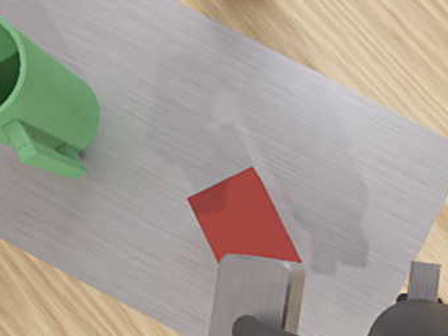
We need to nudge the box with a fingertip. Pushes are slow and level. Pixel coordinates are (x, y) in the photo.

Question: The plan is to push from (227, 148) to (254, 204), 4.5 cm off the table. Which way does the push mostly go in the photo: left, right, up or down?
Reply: down

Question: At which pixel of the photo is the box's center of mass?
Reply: (248, 232)

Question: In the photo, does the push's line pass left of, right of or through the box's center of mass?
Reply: Right of it

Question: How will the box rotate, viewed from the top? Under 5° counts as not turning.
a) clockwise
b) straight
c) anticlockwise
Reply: a
